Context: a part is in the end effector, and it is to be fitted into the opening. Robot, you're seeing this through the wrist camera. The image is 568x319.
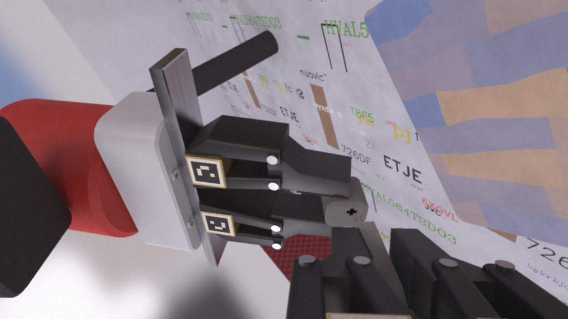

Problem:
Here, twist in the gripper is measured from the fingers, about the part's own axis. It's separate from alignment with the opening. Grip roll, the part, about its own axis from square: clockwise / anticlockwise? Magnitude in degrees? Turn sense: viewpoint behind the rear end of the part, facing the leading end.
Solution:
Unclear from this view: probably between 33° clockwise and 9° anticlockwise. I'd look again from closer, or from another side.
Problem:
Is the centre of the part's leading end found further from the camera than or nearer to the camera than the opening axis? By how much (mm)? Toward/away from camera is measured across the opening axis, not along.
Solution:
nearer, 5 mm
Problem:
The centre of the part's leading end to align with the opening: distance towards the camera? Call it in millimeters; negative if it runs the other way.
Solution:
-5
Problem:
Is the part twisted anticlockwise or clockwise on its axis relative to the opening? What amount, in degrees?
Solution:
Hard to tell from this view: somewhere between 29° clockwise and 12° anticlockwise. I'd look again from closer, or from another side.
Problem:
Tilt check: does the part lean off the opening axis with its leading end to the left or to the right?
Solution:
left
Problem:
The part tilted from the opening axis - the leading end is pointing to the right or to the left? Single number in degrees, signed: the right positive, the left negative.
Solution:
-5
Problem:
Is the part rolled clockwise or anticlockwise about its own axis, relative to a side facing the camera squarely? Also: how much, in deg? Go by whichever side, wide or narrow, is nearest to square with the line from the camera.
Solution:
Unclear from this view: probably between 35° clockwise and 6° anticlockwise. I'd look again from closer, or from another side.
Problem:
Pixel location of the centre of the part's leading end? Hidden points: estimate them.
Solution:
x=356, y=216
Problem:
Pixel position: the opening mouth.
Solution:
x=351, y=211
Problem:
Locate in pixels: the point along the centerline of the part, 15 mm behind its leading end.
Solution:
x=367, y=246
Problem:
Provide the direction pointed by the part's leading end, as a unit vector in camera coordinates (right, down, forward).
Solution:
[-0.12, -0.63, 0.77]
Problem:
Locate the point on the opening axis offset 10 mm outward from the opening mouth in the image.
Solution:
x=356, y=229
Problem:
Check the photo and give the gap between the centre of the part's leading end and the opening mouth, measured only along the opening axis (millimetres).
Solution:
7 mm
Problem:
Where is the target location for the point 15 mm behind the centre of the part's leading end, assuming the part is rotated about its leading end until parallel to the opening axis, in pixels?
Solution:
x=364, y=246
